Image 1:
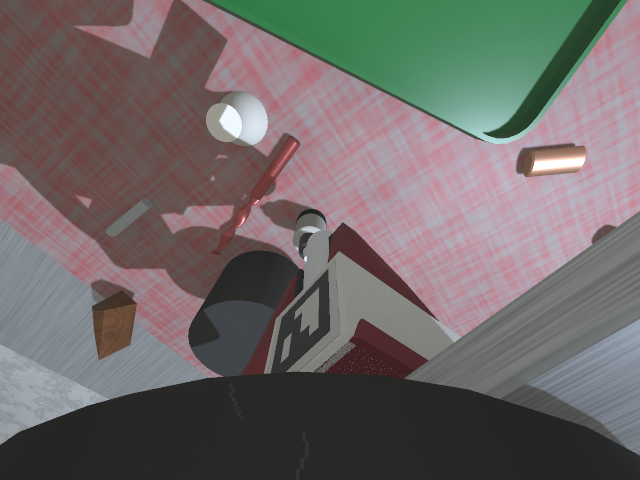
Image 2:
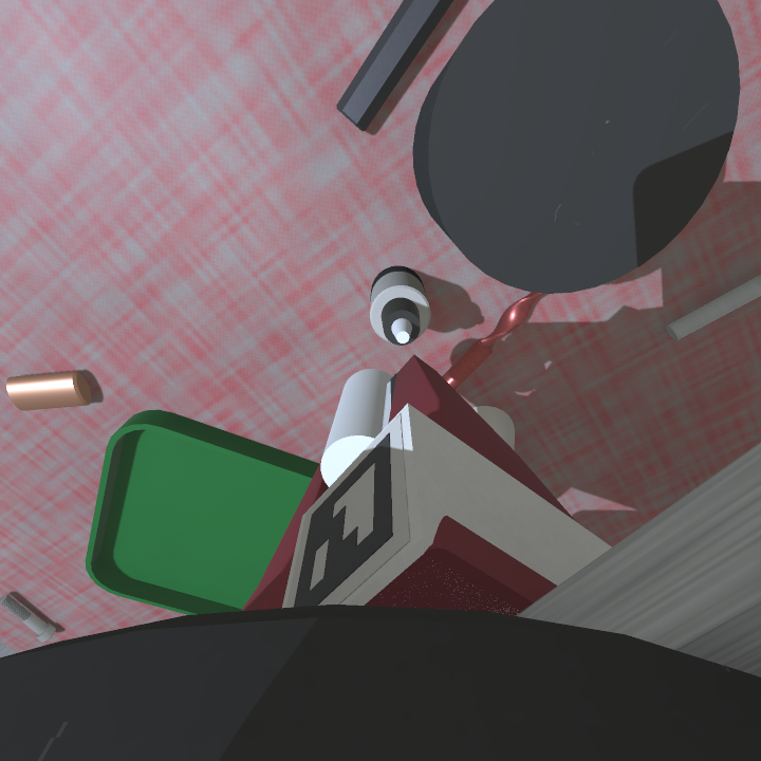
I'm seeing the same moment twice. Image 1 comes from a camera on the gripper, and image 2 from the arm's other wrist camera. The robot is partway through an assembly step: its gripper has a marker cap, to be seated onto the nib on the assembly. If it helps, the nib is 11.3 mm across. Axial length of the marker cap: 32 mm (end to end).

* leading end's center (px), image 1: (324, 245)
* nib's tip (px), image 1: (307, 259)
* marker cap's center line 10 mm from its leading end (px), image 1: (326, 258)
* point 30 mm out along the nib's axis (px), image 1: (303, 299)
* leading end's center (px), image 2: (372, 395)
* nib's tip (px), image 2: (402, 337)
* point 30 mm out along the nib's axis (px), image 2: (409, 390)
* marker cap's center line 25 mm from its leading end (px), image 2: (363, 449)
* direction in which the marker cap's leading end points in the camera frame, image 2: [0.07, -0.41, 0.91]
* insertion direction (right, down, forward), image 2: [0.01, -0.45, 0.89]
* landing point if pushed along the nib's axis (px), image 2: (373, 379)
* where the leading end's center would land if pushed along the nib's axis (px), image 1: (324, 235)
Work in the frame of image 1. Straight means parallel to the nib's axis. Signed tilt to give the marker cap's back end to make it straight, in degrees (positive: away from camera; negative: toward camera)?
-2°
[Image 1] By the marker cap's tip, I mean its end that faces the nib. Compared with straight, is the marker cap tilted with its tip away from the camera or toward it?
It's tilted with its tip toward the camera.
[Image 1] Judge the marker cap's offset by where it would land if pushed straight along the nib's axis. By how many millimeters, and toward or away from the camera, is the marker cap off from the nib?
12.7 mm toward the camera.
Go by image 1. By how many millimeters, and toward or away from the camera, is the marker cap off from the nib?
12.7 mm toward the camera.
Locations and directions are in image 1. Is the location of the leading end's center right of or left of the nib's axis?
right
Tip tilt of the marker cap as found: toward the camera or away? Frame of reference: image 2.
As found, the tip is tilted 2° away from the camera.
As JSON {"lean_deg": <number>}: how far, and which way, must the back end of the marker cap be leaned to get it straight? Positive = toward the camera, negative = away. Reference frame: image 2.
{"lean_deg": -2}
